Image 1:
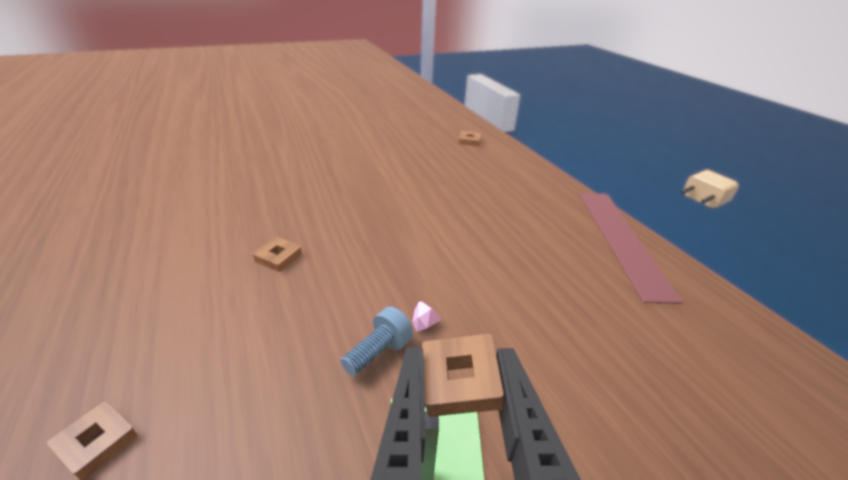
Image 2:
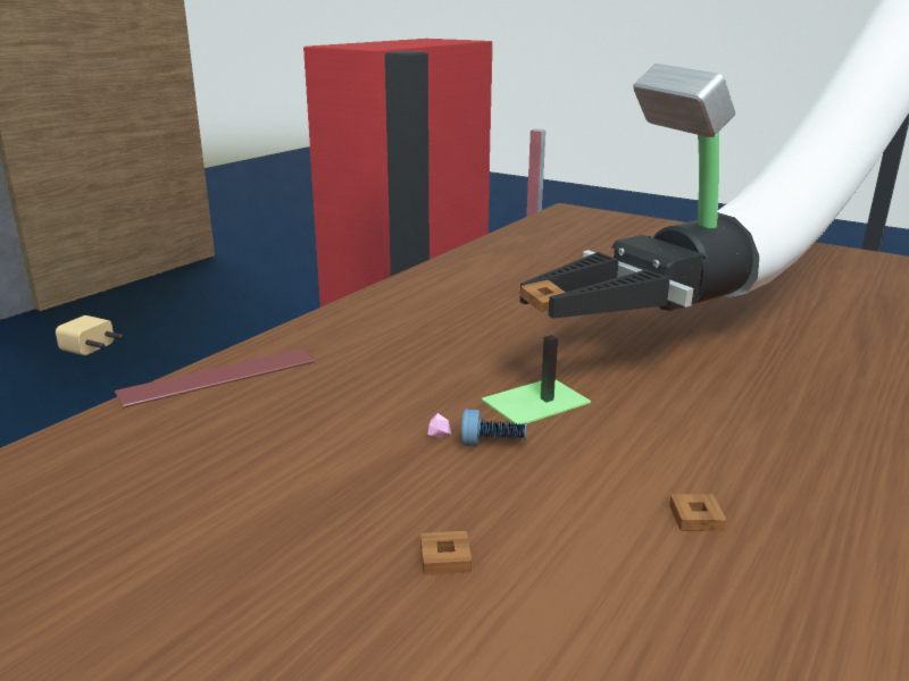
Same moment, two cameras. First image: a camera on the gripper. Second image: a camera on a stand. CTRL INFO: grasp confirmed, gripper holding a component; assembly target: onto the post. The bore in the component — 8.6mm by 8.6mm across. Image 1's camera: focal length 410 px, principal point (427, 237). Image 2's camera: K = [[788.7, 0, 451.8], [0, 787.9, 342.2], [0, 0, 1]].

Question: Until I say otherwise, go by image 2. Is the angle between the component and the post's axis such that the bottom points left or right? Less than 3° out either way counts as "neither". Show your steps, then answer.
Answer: Bottom at (543, 300)
10 mm back along its center line: (546, 287)
If it were straight, that would be at (544, 286)
The difference has a component of 1.9 px right
At about 1.51 px/mm, that's 1.9 / 1.51 = 1.3 mm
Its rear end leans asin(1.3 / 10) = 7° that way, so its bottom points left
Answer: left

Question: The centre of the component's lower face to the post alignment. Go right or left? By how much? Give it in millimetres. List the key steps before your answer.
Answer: Bottom at (543, 300), post at (550, 337)
Gap along the axis ≈ 23.8 mm
Pushed straight on, it lands at (541, 333)
Its miss has a component of 9.5 px left
Scale that way ≈ 1.49 px/mm
Offset = 9.5 / 1.49 = 6.4 mm
Answer: 6.4 mm right

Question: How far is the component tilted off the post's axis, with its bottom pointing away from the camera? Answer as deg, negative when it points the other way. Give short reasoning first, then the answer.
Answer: If it were straight, the component would be seen about 69° from end-on
It's seen about 61° from end-on
Its rear end leans 69 - 61 = 8° closer to the camera, so its bottom points farther from the camera
Answer: 8

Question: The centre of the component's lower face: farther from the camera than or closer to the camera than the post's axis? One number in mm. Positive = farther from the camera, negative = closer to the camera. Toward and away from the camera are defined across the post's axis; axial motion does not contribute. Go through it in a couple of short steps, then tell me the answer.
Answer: Image 2: bottom at (543, 300), post at (550, 337)
Image 1: bottom at (462, 380), post at (429, 419)
Let g be the gap along the axis, d the offset away from image 2's camera, and s the offset to the right in image 2
s ≈ -6.4 mm
In image 2 it looks 24.7 mm out along the axis: 0.92 g + 0.39 d = 24.7
In image 1 it looks 9.5 mm across the axis (right is positive): 0.82 d - 0.57 s = 9.5
Solving: g = 23.8 mm, d = 7.1 mm
Answer: 7.1

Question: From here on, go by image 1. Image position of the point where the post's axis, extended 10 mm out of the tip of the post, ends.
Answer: (431, 404)

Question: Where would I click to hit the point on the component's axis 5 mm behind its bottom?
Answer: (460, 371)

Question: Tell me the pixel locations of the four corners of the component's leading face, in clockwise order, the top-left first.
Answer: (425, 354), (492, 347), (504, 410), (427, 418)

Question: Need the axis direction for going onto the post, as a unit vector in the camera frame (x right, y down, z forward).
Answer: [-0.04, 0.80, 0.59]

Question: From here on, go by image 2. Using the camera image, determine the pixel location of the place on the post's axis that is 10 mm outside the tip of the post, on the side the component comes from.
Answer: (551, 323)

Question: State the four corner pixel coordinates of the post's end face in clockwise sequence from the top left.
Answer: (543, 337), (551, 334), (558, 338), (550, 340)

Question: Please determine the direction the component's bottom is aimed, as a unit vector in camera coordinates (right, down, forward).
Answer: [-0.11, 0.83, 0.54]

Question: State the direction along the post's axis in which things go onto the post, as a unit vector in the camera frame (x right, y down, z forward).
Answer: [-0.01, 0.92, 0.40]

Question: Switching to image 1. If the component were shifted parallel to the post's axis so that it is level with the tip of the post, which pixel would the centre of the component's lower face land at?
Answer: (456, 419)

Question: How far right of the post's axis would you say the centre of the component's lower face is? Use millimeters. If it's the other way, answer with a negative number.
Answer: 9.4

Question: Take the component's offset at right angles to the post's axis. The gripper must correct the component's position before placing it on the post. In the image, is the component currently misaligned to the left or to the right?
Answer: To the right
